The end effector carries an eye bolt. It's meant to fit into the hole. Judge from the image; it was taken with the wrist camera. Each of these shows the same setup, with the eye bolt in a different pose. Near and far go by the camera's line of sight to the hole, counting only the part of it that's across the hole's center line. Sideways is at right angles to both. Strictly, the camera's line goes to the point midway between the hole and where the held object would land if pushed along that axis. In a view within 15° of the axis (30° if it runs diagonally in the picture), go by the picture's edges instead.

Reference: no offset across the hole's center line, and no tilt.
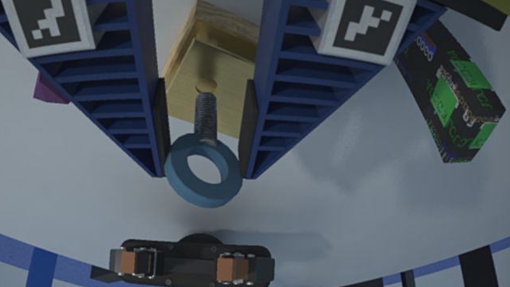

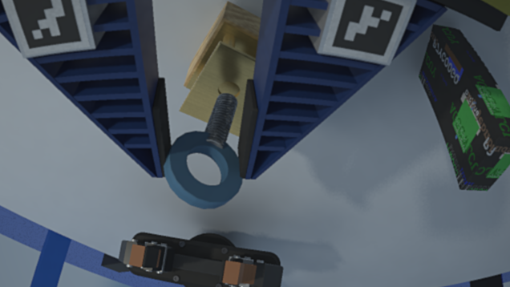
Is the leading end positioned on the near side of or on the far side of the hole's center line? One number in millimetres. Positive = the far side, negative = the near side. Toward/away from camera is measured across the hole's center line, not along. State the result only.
-1.3

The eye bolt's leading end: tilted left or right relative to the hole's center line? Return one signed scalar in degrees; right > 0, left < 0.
7

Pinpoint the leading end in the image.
[227, 100]

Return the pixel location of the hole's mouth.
[228, 90]

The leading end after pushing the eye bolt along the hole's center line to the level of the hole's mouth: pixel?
[229, 87]

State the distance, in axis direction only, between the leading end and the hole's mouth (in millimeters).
7.9 mm

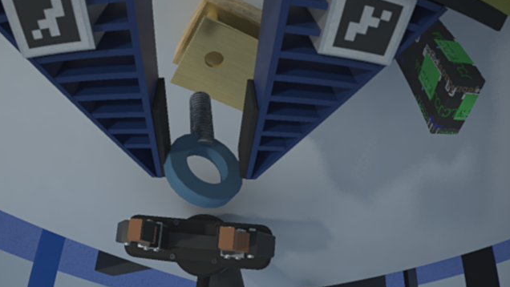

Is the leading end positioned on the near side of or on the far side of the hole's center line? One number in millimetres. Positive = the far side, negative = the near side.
-0.2

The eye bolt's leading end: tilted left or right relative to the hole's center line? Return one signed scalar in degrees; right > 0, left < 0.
-7

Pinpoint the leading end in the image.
[199, 98]

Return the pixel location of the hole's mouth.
[214, 59]

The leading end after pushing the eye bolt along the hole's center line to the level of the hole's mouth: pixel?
[204, 58]

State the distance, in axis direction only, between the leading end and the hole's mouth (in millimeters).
28.6 mm

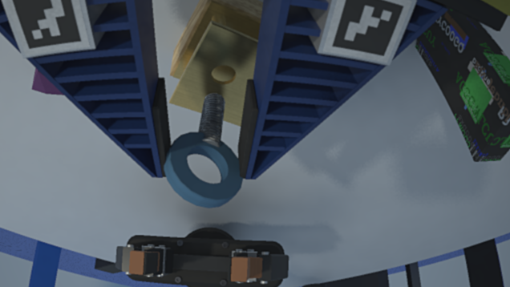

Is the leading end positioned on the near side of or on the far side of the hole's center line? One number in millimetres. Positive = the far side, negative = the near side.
10.7

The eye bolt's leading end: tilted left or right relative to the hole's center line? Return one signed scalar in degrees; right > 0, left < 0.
5

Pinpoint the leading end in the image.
[214, 101]

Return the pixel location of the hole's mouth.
[223, 75]

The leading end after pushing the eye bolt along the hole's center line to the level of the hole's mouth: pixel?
[214, 97]

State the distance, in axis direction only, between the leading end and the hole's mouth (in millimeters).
1.8 mm

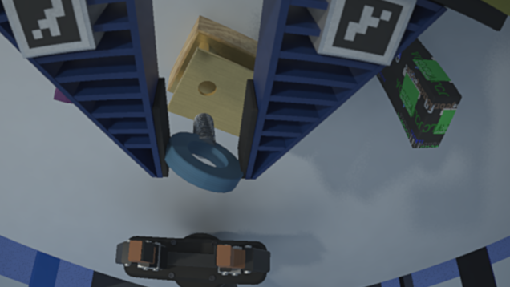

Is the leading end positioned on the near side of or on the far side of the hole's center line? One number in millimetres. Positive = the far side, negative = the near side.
-2.8

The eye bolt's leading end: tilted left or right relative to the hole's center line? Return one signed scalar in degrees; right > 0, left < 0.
-1

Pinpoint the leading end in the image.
[203, 121]

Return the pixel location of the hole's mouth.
[207, 88]

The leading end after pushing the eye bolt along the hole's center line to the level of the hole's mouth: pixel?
[204, 83]

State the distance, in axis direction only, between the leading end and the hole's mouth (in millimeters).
27.6 mm

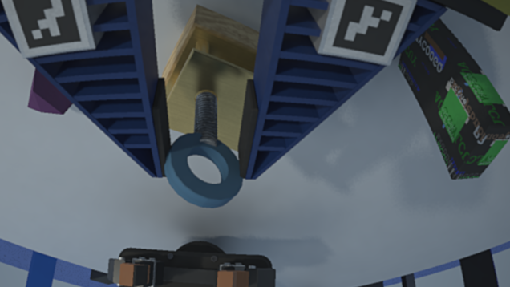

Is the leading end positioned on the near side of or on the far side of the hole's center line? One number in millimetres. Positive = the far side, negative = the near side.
0.1

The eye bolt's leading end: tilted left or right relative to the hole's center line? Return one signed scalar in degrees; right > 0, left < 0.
0

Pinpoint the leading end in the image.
[206, 99]

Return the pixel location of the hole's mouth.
[206, 98]

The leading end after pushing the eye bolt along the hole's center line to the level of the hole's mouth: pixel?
[206, 99]

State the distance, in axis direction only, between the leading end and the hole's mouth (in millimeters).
0.2 mm

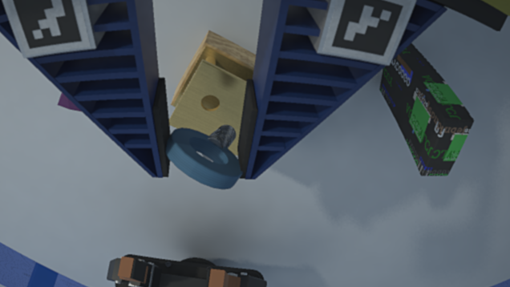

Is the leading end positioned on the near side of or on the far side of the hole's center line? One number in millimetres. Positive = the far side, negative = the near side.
0.2

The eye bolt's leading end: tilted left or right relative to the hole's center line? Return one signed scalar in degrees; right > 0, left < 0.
12

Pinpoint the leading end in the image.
[226, 133]

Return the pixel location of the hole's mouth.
[210, 103]

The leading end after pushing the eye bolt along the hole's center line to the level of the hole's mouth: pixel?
[228, 105]

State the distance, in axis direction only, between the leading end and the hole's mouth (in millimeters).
21.7 mm

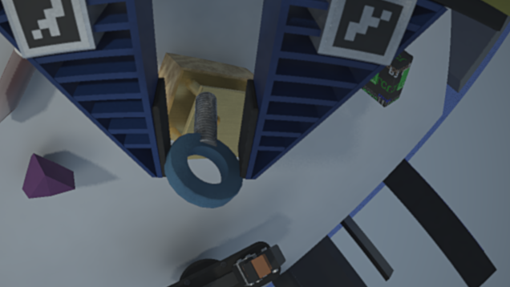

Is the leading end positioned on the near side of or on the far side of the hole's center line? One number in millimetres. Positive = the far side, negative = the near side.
-25.6

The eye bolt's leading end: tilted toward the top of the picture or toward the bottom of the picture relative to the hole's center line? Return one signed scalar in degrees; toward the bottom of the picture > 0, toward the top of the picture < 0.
-29

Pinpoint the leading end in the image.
[206, 99]

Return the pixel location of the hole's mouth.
[212, 123]

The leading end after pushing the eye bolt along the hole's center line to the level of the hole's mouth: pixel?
[189, 84]

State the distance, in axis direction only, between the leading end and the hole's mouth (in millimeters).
12.8 mm
